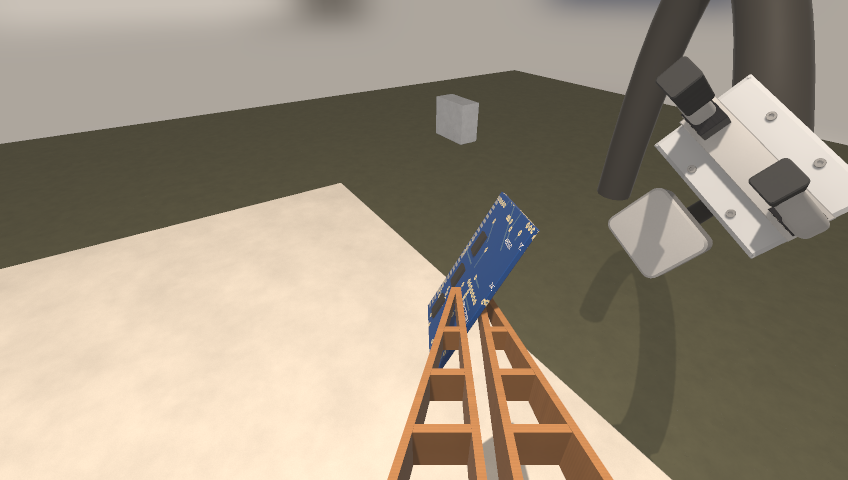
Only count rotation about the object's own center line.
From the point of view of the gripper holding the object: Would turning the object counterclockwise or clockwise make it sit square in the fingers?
Counterclockwise

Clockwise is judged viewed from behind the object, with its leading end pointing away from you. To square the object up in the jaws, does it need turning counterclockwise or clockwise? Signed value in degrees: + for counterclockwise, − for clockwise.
30

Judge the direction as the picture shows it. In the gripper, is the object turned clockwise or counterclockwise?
Clockwise
